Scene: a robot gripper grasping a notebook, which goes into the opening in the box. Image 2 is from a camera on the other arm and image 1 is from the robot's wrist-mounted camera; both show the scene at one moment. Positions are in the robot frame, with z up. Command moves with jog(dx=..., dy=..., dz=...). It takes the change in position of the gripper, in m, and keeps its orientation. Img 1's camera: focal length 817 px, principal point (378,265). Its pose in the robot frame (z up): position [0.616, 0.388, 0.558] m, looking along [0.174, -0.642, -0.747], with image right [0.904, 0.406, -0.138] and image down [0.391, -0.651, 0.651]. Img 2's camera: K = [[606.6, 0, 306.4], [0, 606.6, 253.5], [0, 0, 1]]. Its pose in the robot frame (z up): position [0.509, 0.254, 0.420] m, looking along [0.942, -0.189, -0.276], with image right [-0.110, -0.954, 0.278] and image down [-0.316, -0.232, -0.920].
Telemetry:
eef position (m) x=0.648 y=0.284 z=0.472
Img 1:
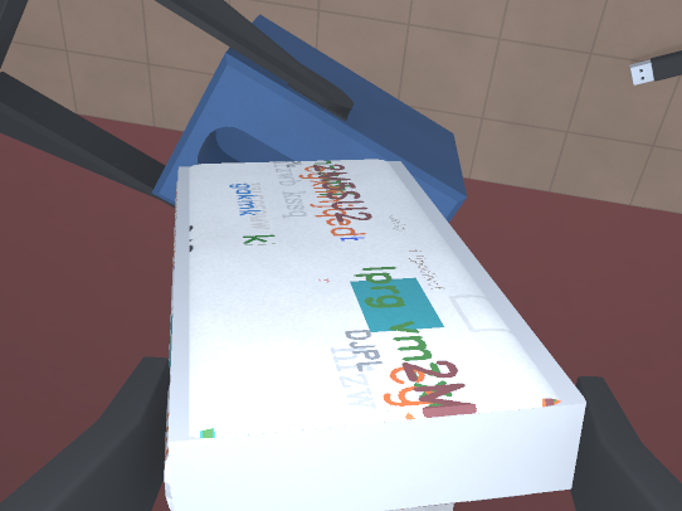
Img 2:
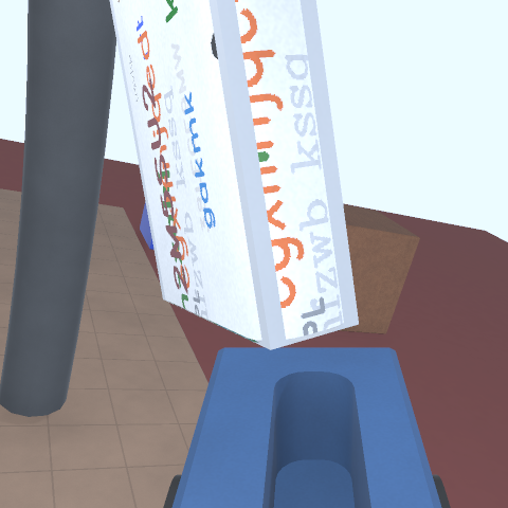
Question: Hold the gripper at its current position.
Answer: jog(dx=0.000, dy=0.000, dz=0.000)
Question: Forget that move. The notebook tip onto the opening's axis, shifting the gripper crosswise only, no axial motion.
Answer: jog(dx=0.003, dy=-0.015, dz=0.004)
